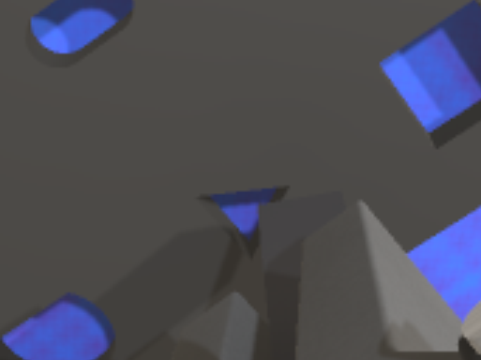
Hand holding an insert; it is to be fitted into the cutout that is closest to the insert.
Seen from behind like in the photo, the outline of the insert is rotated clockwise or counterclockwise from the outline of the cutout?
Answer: counterclockwise

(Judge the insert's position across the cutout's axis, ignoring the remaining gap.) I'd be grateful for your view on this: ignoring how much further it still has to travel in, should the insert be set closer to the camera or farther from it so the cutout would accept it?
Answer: farther

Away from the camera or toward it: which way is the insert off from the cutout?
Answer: toward

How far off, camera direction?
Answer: 4 mm too close to the camera.

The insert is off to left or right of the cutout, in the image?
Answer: Right

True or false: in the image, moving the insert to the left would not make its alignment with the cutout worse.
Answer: True

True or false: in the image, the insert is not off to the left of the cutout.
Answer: True
